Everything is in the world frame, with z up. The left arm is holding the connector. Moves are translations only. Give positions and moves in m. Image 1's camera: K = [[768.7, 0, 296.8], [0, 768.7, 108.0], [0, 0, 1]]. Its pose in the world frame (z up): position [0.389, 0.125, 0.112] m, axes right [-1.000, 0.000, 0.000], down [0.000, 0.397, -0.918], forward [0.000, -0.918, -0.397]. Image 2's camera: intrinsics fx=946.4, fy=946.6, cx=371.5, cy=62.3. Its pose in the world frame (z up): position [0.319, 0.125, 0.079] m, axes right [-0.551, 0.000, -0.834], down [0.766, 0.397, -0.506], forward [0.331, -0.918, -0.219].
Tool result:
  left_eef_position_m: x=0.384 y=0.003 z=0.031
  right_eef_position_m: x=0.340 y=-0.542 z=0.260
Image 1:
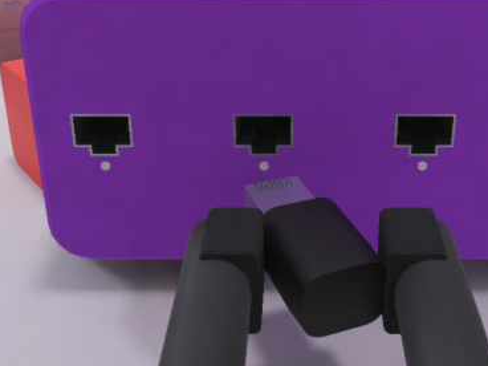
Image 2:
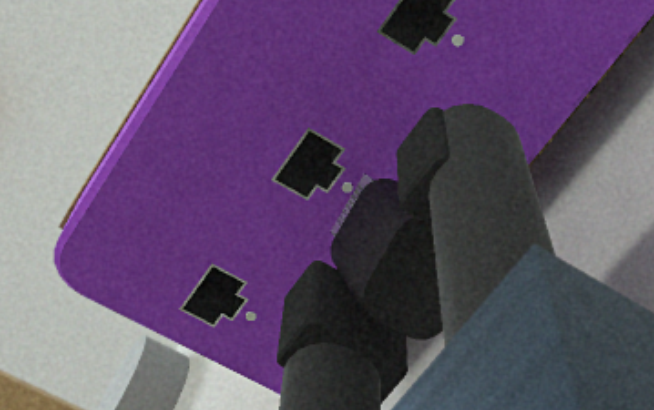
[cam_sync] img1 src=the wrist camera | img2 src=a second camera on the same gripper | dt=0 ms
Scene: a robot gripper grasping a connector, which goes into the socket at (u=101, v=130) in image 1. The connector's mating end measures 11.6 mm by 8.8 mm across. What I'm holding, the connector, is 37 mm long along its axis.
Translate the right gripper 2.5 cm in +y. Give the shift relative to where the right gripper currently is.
x=0.000 y=0.025 z=0.000
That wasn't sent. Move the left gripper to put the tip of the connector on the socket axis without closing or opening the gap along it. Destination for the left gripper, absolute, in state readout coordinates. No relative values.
x=0.420 y=0.003 z=0.042
